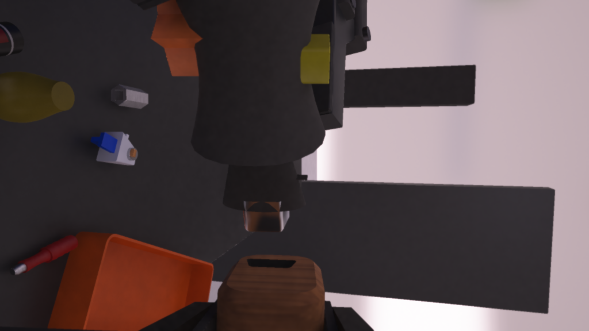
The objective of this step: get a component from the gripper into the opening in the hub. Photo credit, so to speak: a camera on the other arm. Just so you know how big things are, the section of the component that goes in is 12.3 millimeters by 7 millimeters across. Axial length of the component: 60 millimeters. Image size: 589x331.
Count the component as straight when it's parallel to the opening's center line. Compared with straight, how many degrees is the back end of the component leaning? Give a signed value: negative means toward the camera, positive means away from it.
-30°
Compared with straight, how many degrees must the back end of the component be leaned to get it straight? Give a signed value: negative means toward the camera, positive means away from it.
+30°
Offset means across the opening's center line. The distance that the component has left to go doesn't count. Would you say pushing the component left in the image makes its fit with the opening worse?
Yes
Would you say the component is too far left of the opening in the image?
Yes
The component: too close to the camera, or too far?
Too far
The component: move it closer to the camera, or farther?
Closer
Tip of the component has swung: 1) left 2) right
2
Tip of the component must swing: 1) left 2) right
1
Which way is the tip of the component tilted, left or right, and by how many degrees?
Right, 4 degrees
